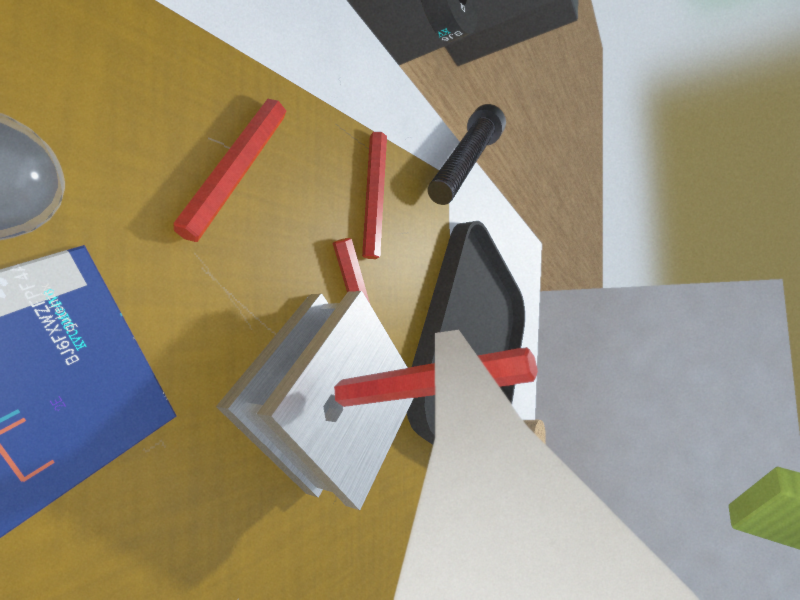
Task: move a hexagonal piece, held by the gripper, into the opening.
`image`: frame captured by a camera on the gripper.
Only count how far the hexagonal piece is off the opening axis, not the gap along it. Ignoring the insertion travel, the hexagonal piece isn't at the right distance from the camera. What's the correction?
Move it farther from the camera.
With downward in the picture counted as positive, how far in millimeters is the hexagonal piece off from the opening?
-4.9 mm
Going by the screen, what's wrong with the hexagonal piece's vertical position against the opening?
It's high
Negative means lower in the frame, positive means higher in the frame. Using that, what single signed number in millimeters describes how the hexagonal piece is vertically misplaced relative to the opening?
+4.9 mm
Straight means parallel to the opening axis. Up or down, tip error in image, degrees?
Down 11°
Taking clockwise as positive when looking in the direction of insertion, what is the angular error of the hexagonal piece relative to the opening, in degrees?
19°
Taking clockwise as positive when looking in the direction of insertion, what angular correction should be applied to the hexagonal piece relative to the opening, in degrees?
-19°
